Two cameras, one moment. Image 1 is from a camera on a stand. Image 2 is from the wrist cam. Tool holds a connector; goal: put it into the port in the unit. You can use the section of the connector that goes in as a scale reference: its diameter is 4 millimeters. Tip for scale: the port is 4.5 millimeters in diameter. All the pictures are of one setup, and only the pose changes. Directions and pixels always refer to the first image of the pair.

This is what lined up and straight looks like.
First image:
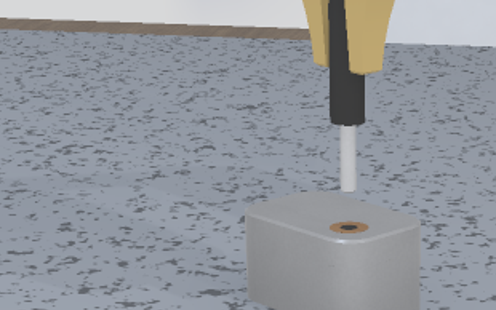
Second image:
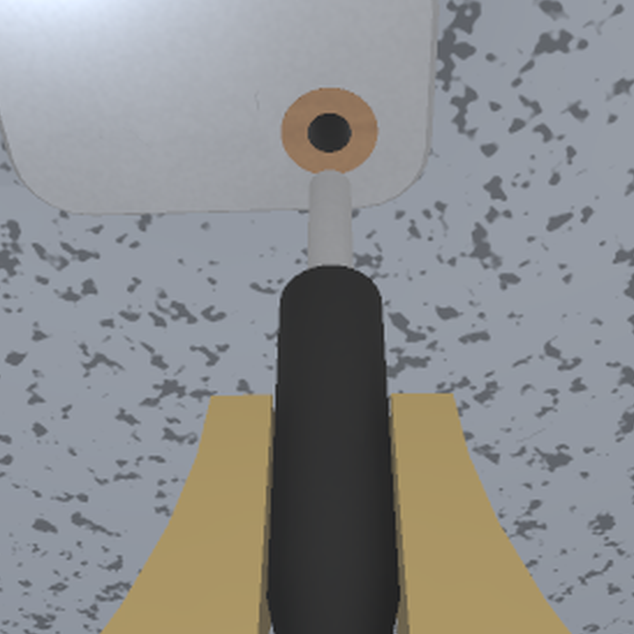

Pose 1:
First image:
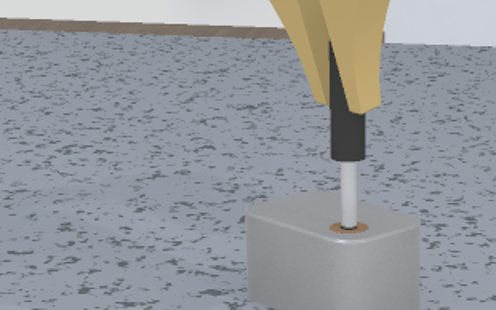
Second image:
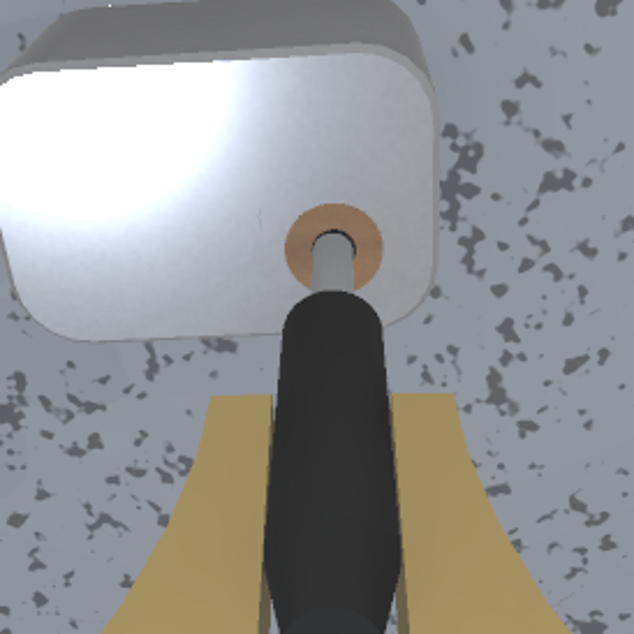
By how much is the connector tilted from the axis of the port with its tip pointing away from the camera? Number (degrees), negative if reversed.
0
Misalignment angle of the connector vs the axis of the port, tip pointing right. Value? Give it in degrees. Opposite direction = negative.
0
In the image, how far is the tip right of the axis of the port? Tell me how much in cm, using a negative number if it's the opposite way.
0.00
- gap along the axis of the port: 0.01 cm

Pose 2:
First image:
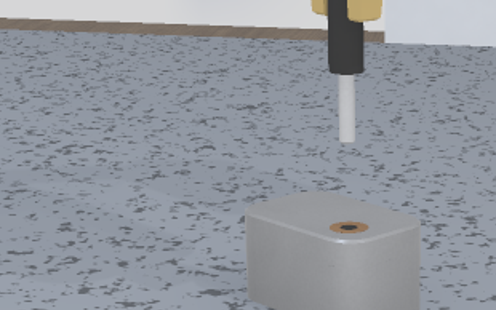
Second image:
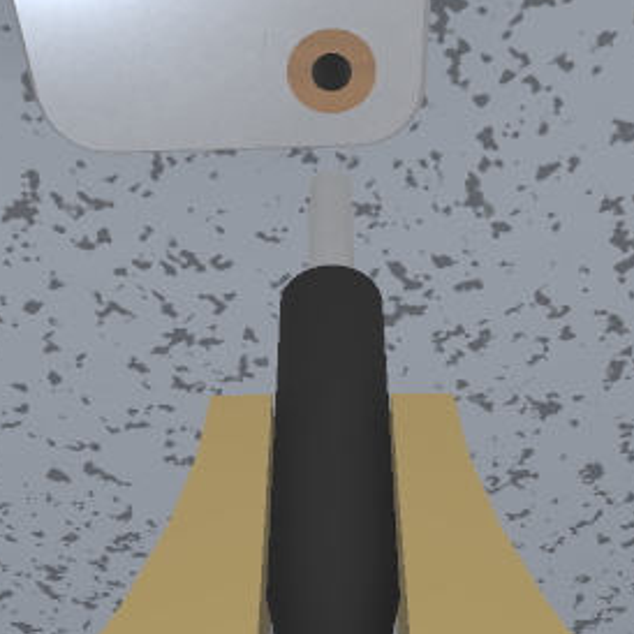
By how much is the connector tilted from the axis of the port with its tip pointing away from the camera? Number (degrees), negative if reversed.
0
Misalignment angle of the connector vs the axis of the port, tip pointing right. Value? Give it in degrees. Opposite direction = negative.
0
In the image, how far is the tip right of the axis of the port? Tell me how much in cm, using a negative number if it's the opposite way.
-0.01
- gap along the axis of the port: 2.20 cm
